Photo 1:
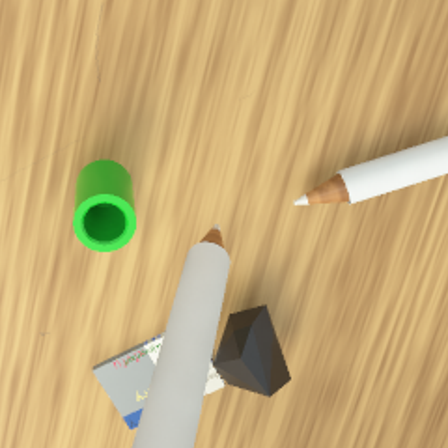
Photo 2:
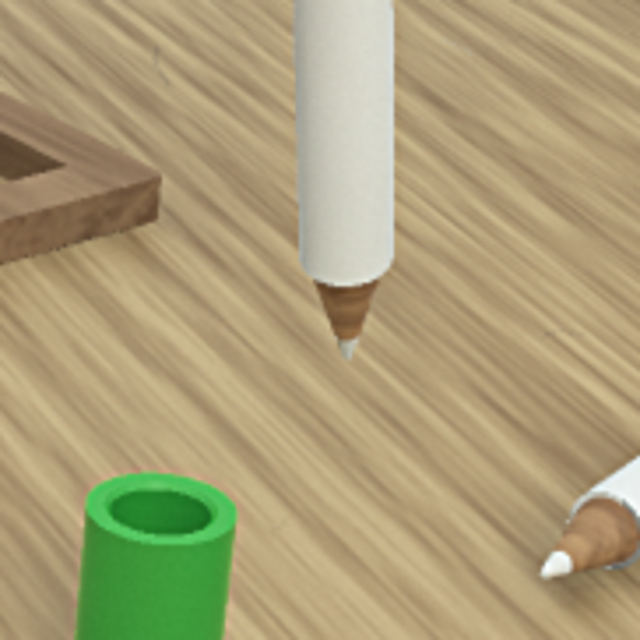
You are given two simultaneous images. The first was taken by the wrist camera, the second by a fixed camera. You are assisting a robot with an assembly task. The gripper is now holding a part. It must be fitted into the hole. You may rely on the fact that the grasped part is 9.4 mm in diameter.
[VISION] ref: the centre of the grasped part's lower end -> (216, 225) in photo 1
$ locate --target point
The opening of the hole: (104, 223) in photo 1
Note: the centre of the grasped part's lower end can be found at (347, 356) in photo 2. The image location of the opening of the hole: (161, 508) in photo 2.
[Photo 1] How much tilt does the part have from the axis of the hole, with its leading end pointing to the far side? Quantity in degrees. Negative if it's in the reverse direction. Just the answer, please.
-6
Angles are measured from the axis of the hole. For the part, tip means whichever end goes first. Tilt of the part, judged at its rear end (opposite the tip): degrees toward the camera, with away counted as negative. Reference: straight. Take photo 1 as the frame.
-6°
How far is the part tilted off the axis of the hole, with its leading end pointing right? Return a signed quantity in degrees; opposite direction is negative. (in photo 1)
17
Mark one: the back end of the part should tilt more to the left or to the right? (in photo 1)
right
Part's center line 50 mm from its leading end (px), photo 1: (178, 381)
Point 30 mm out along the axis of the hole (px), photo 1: (106, 285)
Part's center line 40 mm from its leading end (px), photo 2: (343, 48)
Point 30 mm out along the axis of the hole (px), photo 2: (187, 238)
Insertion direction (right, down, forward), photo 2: [0.00, 0.88, 0.48]
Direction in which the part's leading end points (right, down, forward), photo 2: [0.17, 0.71, 0.68]
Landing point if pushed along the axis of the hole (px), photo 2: (337, 439)
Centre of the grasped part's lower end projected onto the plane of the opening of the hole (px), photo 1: (211, 208)
